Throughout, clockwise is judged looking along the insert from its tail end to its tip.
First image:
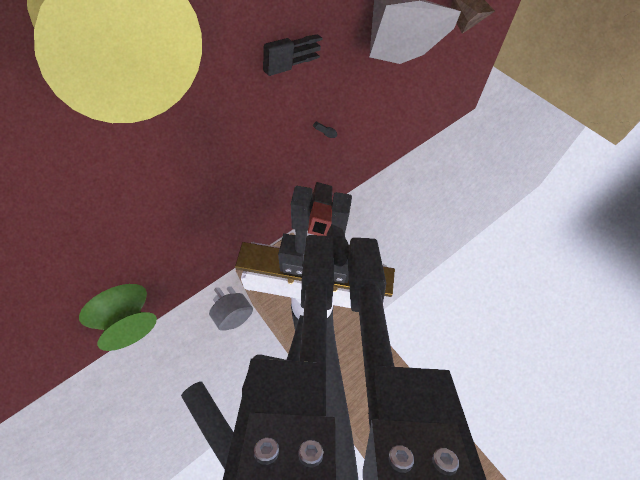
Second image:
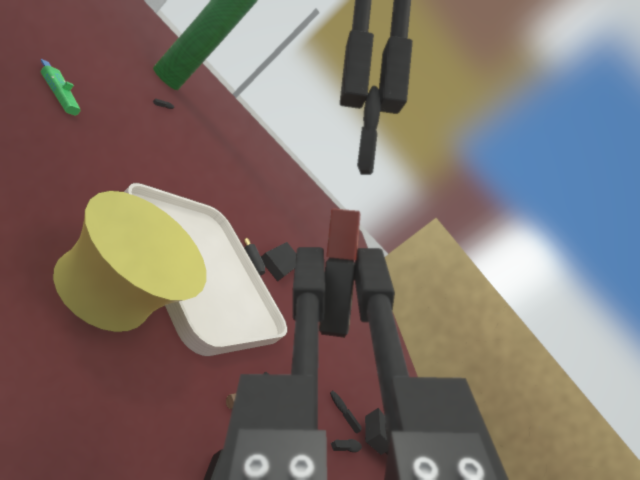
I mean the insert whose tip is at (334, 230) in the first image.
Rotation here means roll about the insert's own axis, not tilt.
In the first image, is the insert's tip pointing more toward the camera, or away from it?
away

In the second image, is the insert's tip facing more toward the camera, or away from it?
toward

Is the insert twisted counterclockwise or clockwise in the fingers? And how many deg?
23° clockwise

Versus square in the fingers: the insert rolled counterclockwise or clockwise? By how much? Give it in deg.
23° clockwise
